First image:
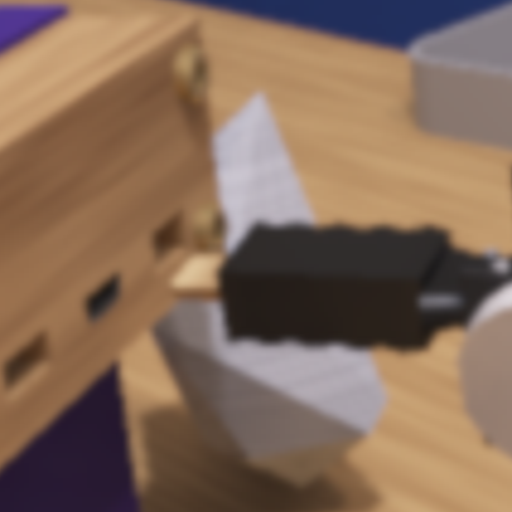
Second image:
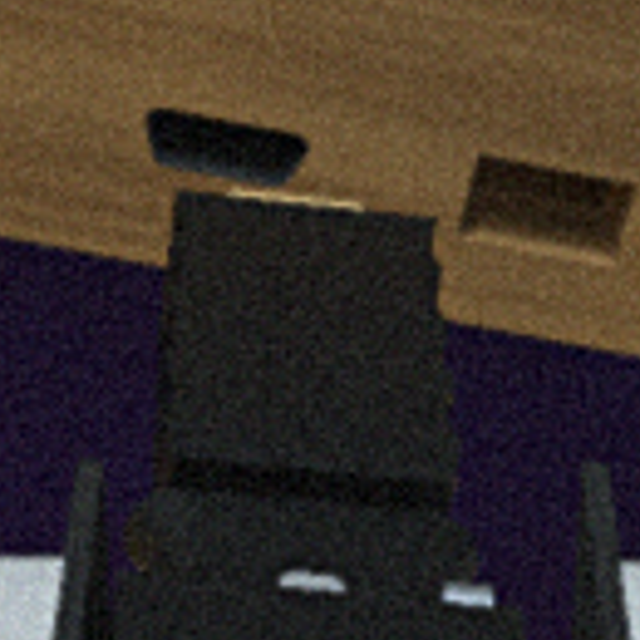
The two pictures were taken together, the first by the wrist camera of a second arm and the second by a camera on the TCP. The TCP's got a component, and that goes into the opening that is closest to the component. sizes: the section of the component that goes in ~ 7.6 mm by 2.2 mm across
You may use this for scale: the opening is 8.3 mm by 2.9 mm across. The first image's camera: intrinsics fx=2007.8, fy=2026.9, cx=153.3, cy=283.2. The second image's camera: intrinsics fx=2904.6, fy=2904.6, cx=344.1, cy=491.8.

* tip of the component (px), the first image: [182, 278]
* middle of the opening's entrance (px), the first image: [103, 298]
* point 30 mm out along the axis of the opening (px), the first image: [359, 314]
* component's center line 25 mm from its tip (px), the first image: [401, 287]
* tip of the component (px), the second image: [293, 213]
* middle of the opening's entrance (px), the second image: [224, 148]
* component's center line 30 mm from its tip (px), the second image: [301, 560]
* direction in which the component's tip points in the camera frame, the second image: [-0.03, -0.56, 0.83]
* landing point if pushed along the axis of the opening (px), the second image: [296, 139]
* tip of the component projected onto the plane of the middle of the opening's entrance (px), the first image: [116, 275]
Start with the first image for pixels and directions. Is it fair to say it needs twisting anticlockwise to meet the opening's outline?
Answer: No
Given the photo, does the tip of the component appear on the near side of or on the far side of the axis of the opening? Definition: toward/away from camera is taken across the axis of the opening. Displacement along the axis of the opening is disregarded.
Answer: far side
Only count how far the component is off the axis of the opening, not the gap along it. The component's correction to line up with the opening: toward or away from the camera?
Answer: Toward
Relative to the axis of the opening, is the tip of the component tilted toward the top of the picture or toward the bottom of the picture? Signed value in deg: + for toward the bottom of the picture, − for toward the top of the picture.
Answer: 0.6
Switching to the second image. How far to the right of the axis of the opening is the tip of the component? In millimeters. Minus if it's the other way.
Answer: 3.8
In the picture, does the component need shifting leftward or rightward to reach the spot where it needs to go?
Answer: It needs shifting leftward.
